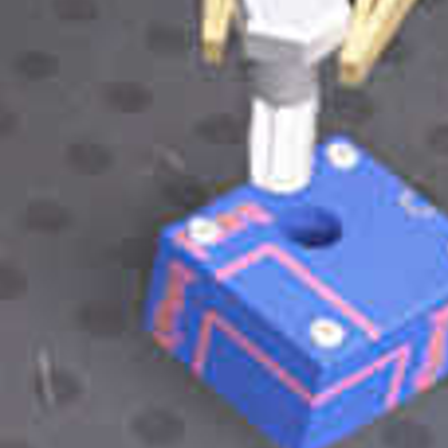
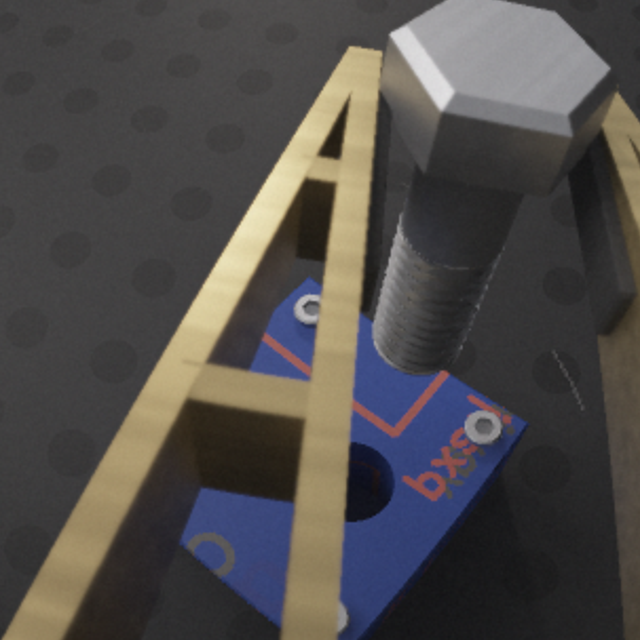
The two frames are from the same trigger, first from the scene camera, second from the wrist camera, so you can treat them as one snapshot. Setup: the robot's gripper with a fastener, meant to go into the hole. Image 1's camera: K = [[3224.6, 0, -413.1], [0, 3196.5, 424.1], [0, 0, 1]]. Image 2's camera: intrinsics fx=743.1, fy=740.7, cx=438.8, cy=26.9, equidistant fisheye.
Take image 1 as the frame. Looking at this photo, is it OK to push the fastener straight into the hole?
Not yet. Tilt the fastener's top 6.1° to the right and 5.7° further from the camera, pivoting on its tip. Shift the fastener 8 mm to the right and 13 mm further from the camera. Then guide it straight in.
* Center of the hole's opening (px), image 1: (310, 226)
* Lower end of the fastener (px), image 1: (279, 170)
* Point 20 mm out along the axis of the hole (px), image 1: (327, 154)
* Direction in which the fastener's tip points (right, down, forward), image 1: [0.12, 0.62, 0.78]
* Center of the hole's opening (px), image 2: (350, 481)
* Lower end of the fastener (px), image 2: (416, 340)
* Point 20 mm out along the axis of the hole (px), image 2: (350, 440)
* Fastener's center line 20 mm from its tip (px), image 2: (447, 245)
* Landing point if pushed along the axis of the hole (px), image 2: (404, 407)
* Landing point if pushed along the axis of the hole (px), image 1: (258, 260)
